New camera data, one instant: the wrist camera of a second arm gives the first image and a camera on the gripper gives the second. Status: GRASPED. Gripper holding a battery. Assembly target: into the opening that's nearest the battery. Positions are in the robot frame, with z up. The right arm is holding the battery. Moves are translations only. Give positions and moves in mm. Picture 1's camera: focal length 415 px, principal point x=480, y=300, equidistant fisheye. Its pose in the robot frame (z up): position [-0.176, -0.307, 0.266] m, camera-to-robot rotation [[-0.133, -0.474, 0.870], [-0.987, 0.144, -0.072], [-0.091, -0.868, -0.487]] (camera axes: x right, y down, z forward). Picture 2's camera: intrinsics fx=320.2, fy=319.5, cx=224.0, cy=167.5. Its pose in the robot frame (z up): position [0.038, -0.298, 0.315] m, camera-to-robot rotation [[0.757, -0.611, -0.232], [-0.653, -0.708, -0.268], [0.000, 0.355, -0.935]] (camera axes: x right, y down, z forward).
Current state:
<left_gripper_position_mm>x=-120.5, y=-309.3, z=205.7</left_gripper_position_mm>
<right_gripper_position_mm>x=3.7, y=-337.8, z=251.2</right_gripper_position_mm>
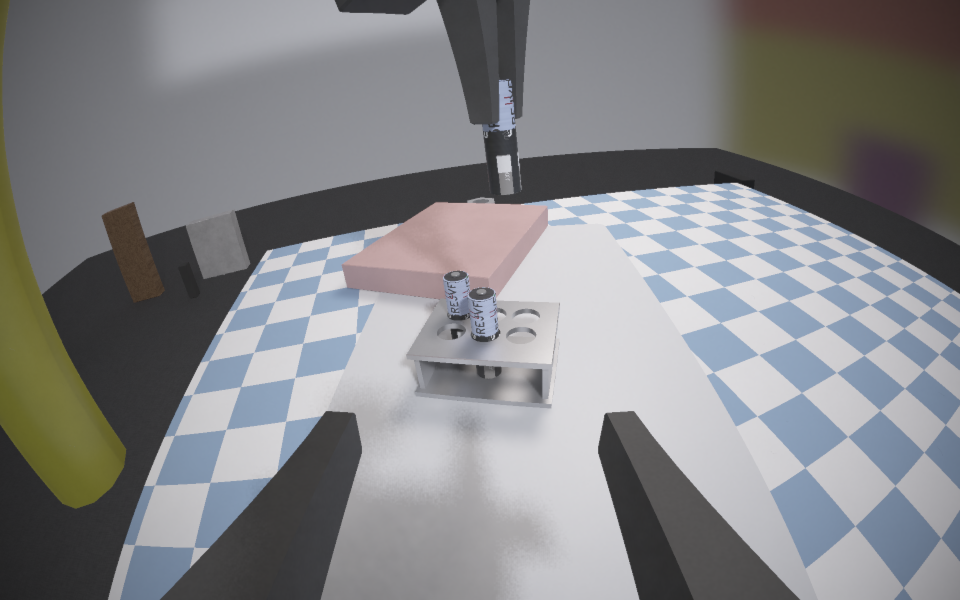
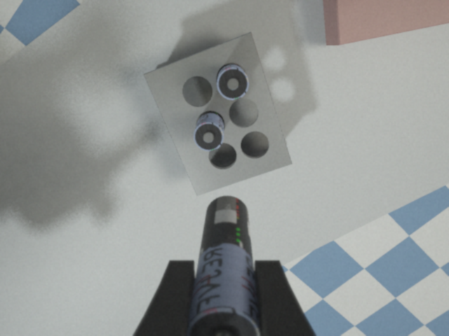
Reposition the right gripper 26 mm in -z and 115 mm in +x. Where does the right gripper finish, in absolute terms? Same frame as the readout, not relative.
x=118.7, y=-337.8, z=225.2
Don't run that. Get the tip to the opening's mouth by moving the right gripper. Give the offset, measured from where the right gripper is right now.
x=-4.6, y=-2.4, z=-75.2
